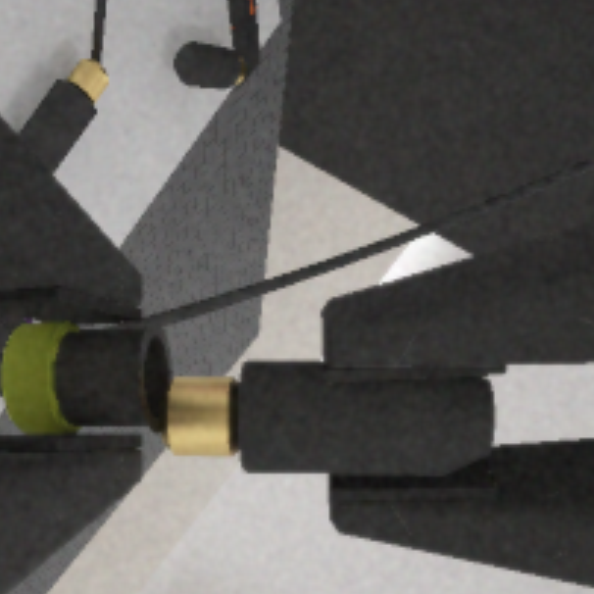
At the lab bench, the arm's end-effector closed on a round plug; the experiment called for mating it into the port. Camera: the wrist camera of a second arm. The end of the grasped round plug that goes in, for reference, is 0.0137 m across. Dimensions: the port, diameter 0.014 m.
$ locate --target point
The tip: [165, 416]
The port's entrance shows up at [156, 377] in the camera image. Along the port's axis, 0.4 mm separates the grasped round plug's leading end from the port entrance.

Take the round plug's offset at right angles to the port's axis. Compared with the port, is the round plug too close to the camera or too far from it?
Too far

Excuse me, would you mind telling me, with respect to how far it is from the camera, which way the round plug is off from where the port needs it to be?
Too far from the camera

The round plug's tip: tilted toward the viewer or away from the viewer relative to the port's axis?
Toward

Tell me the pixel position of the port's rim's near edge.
[143, 376]

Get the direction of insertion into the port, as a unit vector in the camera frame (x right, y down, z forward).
[-0.97, 0.00, 0.25]

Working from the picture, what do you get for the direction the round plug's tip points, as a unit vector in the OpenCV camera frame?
[-0.98, 0.00, 0.20]

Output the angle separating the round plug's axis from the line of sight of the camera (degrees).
77°

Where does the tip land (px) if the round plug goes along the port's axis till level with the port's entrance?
[162, 416]

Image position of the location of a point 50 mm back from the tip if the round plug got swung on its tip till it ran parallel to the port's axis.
[471, 416]
